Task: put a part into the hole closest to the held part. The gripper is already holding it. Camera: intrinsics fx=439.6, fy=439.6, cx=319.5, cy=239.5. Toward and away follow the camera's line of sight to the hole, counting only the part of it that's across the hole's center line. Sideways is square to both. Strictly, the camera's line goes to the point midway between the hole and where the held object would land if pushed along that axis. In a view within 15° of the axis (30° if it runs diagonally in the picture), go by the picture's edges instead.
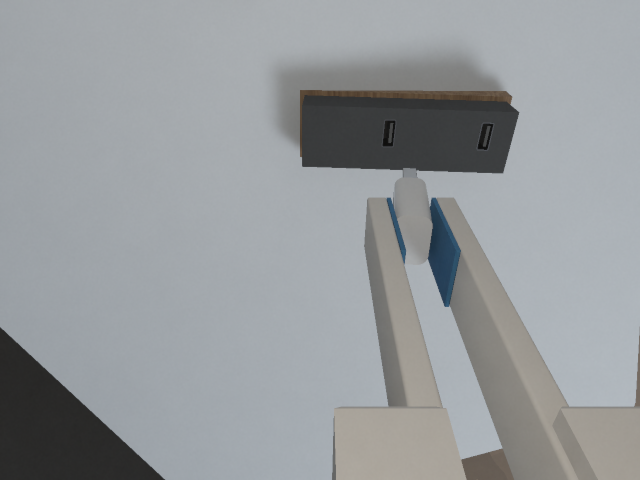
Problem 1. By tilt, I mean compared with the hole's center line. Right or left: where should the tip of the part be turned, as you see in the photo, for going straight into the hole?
left

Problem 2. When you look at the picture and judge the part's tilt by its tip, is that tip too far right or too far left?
The tip is too far right.

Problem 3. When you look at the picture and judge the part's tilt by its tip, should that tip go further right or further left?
The tip should go further left.

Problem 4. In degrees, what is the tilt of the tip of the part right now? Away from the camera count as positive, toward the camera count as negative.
+6°

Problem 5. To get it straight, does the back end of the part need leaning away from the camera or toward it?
Away from the camera

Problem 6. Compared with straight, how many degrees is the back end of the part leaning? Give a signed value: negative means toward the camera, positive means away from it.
-6°

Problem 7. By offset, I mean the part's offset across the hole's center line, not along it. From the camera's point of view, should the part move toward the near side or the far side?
Toward the far side.

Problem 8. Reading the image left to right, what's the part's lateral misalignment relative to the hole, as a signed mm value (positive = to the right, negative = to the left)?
+1.2 mm

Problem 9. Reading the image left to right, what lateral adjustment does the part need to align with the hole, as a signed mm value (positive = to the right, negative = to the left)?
-1.2 mm
